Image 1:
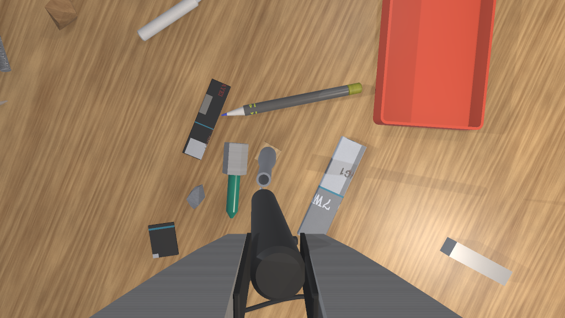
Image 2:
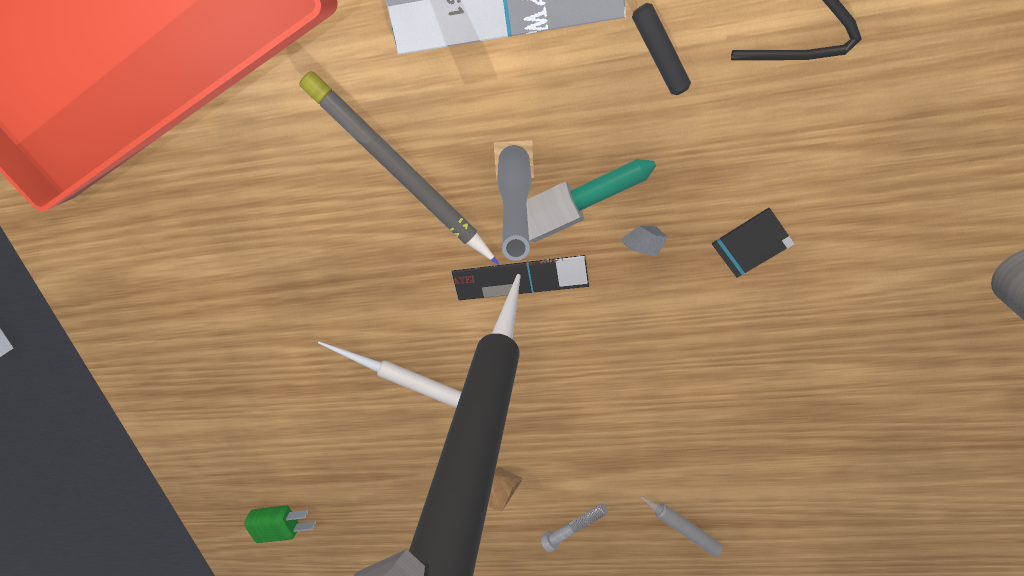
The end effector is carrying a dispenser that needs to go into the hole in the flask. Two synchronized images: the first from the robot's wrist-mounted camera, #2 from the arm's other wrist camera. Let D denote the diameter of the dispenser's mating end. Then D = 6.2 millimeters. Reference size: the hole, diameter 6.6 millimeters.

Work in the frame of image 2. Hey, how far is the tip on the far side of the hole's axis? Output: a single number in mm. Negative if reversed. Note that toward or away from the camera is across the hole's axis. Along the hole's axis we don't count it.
+0.5

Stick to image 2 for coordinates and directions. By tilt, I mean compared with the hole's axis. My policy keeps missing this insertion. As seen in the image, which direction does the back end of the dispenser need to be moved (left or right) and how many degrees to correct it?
Right, 8 degrees

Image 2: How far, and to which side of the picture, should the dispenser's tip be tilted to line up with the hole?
8° to the left

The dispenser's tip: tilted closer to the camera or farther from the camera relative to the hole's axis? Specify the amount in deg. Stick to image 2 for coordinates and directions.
0°
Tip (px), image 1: (261, 188)
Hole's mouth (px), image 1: (263, 179)
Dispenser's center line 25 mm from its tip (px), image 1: (262, 195)
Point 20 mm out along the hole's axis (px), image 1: (262, 187)
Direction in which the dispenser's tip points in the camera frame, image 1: [-0.07, -0.05, 1.00]
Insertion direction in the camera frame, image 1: [0.00, -0.16, 0.99]
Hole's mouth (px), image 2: (515, 248)
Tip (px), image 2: (518, 275)
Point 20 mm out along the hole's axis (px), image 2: (516, 274)
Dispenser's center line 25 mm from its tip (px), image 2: (507, 317)
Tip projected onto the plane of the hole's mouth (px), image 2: (517, 249)
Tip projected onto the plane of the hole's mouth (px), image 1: (262, 180)
